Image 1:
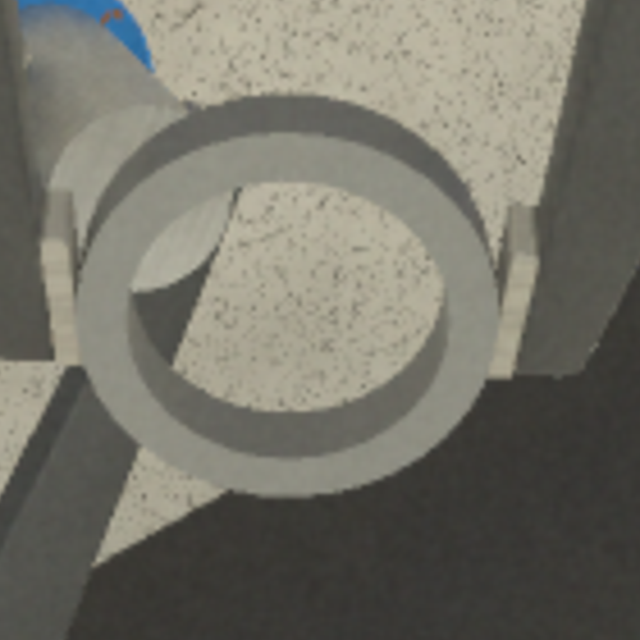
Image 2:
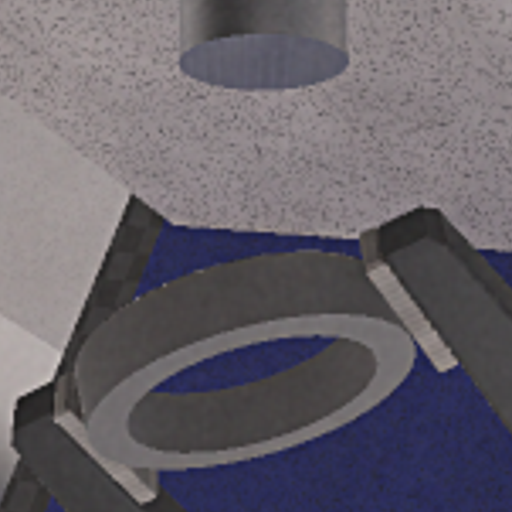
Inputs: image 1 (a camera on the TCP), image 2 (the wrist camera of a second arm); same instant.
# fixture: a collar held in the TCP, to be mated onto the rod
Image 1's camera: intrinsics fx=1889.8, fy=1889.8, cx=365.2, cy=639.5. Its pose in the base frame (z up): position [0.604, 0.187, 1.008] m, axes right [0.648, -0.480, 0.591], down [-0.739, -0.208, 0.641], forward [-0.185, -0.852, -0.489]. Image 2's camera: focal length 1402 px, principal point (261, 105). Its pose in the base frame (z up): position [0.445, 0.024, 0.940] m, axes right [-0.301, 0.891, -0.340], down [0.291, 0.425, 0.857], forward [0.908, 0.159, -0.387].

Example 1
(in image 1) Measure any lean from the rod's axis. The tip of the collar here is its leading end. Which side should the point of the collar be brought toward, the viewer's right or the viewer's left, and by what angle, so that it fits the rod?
The viewer's left, 20°
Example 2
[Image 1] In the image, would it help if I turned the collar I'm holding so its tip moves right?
No
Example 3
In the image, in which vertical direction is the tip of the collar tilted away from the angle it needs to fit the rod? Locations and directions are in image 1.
Up
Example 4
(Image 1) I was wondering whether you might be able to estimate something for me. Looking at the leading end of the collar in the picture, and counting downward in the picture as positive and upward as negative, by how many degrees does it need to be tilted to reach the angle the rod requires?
+8°
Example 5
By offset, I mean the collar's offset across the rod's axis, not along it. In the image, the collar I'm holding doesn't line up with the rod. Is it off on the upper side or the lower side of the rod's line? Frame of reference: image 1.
upper
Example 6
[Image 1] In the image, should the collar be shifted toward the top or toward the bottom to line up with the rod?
Toward the bottom
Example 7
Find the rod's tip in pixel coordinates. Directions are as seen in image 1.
(141, 200)
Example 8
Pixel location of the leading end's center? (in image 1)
(287, 283)
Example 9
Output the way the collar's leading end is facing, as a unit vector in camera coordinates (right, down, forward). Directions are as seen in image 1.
[-0.04, -0.67, 0.74]
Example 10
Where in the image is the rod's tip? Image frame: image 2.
(263, 64)
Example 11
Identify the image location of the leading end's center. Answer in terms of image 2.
(237, 336)
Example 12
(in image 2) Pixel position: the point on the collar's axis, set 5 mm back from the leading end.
(248, 378)
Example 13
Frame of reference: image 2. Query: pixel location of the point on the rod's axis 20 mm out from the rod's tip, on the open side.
(265, 239)
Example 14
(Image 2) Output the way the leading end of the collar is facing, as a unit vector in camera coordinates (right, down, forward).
[-0.25, -0.80, 0.54]
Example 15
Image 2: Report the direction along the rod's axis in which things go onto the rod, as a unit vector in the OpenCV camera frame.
[-0.01, -0.95, 0.30]
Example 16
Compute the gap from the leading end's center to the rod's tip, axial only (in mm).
29.7
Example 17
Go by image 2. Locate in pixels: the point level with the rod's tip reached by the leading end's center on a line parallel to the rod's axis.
(236, 76)
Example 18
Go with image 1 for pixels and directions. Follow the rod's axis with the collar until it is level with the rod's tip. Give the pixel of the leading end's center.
(185, 171)
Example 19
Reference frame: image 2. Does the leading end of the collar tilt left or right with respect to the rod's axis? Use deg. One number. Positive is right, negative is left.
-14
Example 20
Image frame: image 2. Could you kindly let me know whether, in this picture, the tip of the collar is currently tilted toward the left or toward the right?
The tip is tilted toward the left.
